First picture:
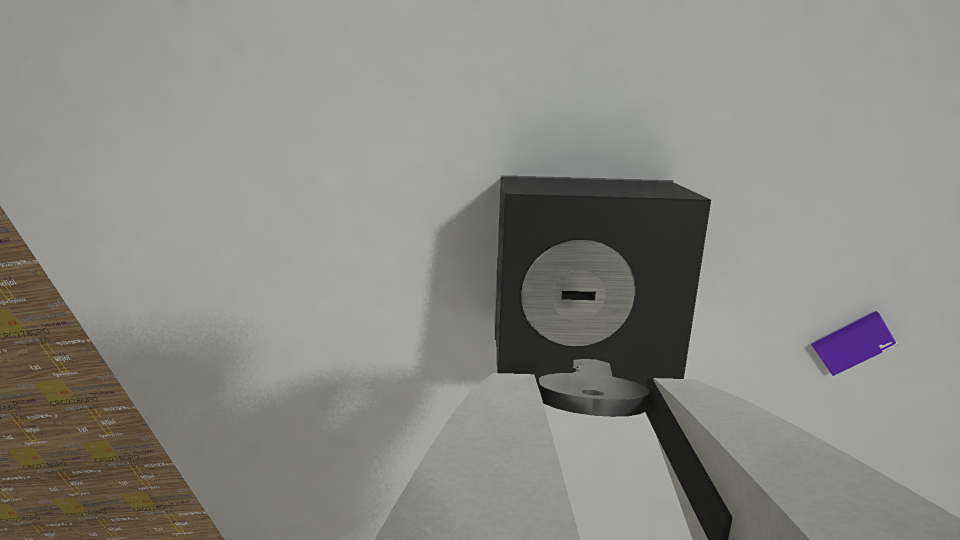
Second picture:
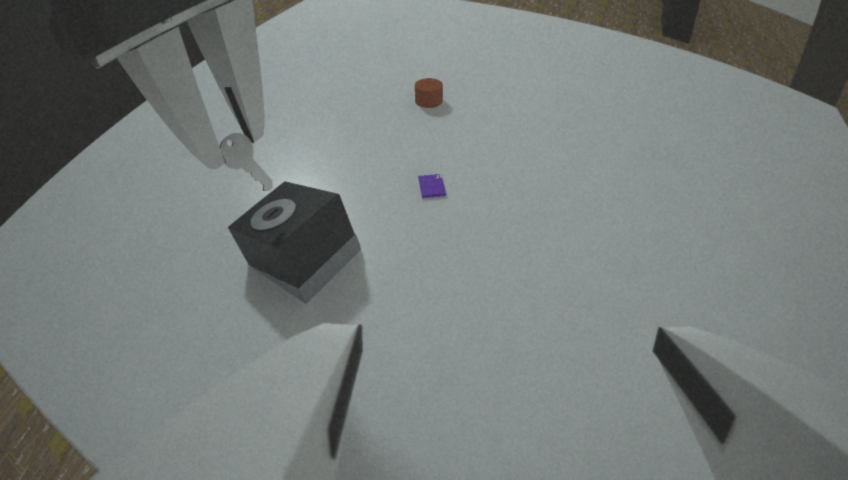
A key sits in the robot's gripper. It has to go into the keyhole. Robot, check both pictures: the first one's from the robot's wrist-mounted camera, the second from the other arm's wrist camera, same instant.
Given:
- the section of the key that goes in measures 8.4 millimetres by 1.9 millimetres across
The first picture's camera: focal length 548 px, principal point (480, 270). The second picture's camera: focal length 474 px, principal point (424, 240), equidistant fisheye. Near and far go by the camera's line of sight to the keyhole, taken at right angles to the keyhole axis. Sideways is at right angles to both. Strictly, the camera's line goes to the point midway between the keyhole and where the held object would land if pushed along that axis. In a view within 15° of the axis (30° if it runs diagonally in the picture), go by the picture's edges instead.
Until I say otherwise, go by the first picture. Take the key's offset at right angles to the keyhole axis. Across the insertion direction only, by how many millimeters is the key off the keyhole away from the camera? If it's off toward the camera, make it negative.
+9 mm

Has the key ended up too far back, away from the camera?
Yes

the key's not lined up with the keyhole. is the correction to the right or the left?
to the right

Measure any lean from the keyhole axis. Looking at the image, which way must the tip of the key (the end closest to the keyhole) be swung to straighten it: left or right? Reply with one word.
left

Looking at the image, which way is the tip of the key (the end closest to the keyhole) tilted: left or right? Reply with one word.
right

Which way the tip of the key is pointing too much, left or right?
It points too much to the right.

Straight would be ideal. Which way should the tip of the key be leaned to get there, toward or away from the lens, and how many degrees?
Toward the lens, 19°

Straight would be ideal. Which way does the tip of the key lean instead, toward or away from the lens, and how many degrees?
Away from the lens, 19°

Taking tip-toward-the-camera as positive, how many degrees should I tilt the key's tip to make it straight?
19 degrees
